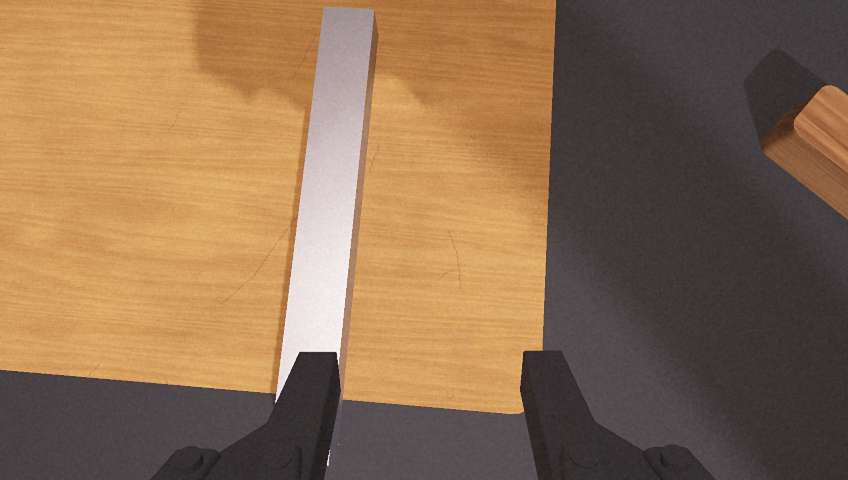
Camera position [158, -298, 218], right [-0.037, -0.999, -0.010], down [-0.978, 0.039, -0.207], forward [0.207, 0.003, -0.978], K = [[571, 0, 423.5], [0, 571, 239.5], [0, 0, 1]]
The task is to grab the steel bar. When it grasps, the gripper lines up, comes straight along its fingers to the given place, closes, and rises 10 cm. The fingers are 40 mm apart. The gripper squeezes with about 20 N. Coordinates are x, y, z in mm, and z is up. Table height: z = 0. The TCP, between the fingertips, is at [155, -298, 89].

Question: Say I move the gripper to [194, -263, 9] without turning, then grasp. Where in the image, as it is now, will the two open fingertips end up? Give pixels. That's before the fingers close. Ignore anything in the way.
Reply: [277, 265] and [385, 265]

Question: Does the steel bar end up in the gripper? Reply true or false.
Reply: true

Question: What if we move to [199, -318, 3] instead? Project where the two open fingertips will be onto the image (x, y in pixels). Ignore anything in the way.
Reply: [425, 247] and [530, 247]

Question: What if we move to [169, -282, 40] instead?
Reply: [314, 325] and [443, 325]

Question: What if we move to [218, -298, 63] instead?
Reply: [351, 148] and [491, 146]

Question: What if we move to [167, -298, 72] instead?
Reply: [350, 322] and [509, 321]

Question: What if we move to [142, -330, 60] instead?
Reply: [478, 417] and [630, 416]

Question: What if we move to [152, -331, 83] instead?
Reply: [489, 379] and [665, 378]

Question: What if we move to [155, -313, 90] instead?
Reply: [407, 370] and [591, 369]
